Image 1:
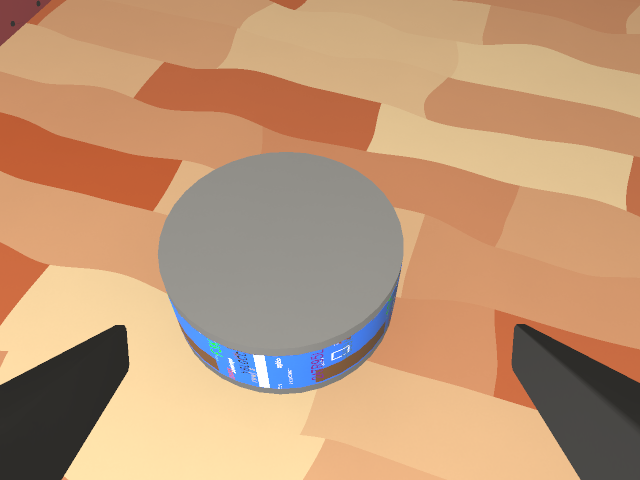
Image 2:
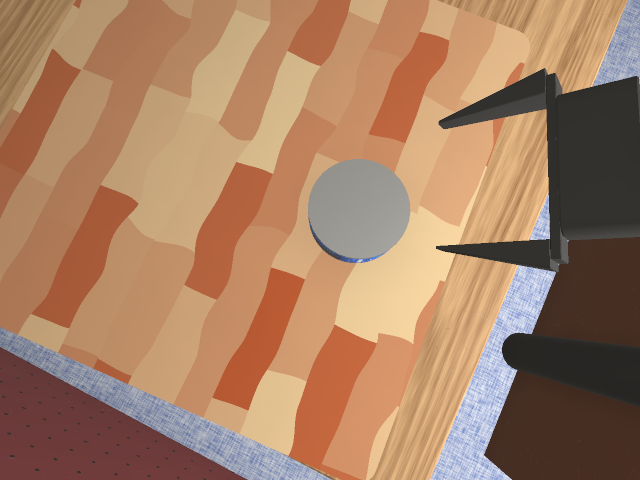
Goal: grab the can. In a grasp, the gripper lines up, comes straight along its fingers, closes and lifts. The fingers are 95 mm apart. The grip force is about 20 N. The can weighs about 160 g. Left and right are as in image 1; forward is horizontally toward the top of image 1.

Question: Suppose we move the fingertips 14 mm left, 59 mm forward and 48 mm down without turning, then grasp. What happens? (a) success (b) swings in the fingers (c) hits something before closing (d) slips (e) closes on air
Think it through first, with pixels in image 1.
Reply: Open fingertips: (156, 262) and (410, 261)
Their height above the table: 18 mm
Way in: clear.
The fingers overlap it by 34 mm from their tips.
Width at the pads: 84 mm
Once gripped, the pads press on it head-on.
Weight: about 160 g
Center of mass: (283, 266)
The pads can hold that.
Answer: a

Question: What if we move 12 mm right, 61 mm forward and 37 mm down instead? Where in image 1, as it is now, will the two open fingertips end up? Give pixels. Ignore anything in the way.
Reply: (222, 239) and (486, 239)
